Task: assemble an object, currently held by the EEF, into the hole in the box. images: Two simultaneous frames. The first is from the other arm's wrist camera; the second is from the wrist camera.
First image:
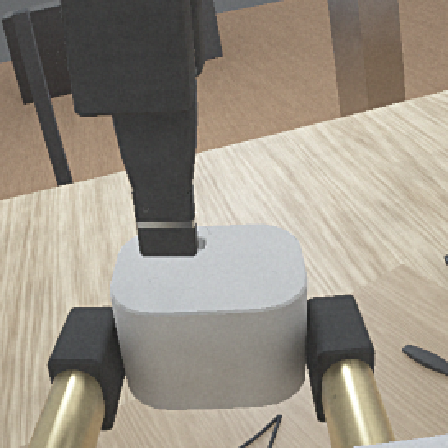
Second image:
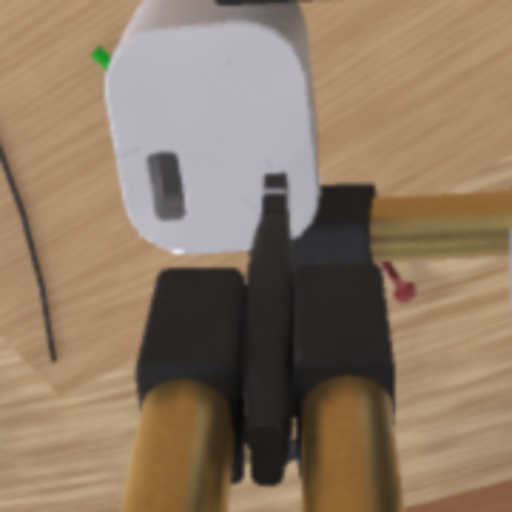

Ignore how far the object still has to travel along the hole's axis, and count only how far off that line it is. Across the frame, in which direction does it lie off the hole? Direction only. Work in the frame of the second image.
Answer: right
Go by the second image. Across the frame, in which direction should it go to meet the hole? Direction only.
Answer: left
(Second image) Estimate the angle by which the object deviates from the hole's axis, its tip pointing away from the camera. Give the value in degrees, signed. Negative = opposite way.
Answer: 0
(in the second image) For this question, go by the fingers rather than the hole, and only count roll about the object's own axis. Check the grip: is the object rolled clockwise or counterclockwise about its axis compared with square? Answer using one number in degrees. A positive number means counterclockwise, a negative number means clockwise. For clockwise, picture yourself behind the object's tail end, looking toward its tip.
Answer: 0
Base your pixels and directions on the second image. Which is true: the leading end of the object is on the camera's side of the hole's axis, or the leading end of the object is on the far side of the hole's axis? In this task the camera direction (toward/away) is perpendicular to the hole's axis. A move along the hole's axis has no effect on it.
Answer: Camera's side
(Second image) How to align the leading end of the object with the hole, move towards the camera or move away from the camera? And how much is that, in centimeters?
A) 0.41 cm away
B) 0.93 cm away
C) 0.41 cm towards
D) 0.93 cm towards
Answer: A
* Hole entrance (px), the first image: (177, 244)
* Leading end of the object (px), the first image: (169, 251)
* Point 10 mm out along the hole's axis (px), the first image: (172, 192)
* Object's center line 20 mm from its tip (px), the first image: (155, 123)
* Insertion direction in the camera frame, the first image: [0.05, 0.93, 0.35]
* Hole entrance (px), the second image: (167, 187)
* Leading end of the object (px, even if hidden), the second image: (277, 203)
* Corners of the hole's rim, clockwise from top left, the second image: (146, 154), (177, 151), (188, 219), (157, 221)
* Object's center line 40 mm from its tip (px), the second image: (267, 410)
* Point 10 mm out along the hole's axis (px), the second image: (157, 224)
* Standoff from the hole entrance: 0.77 cm
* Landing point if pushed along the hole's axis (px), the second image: (278, 175)
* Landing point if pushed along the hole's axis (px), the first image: (174, 293)
